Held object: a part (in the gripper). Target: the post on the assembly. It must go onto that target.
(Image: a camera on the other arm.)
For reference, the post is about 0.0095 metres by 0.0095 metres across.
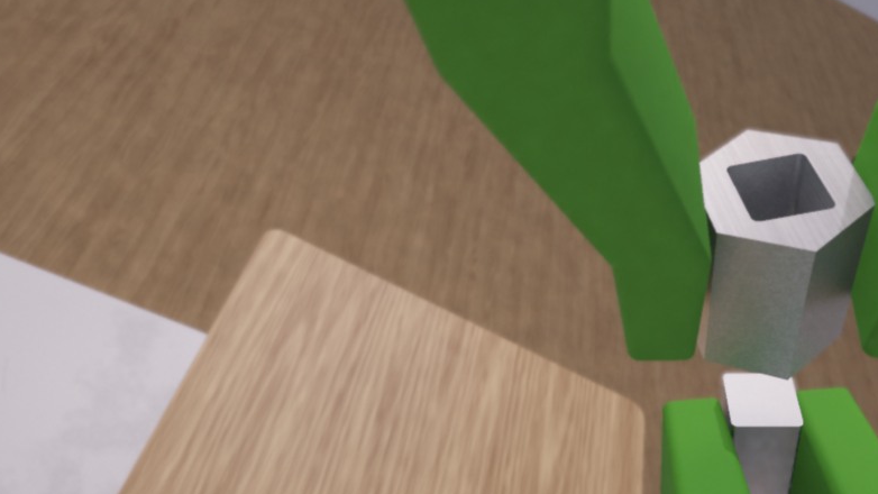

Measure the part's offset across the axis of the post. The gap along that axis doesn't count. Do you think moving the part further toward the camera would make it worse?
No
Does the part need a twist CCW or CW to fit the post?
It needs a 12° twist CW.
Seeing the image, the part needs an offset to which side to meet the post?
The right
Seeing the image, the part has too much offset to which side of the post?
The left
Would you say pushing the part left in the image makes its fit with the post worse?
Yes
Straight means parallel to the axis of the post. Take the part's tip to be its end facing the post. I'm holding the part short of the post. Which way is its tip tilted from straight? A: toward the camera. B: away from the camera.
B
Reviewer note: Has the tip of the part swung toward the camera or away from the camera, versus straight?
The tip has swung 7° away from the camera.
